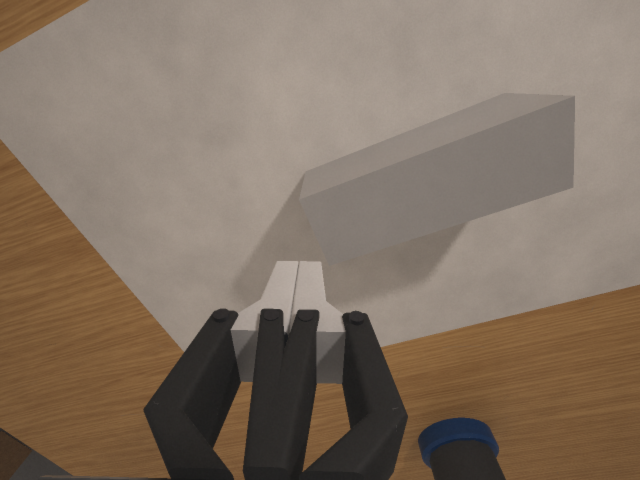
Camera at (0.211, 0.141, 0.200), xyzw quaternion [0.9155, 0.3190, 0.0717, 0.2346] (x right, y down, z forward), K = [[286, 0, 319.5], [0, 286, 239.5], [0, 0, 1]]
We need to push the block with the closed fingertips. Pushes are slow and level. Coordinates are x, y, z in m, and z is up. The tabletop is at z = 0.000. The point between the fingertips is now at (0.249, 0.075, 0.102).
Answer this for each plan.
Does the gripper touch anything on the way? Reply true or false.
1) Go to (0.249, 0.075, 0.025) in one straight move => true
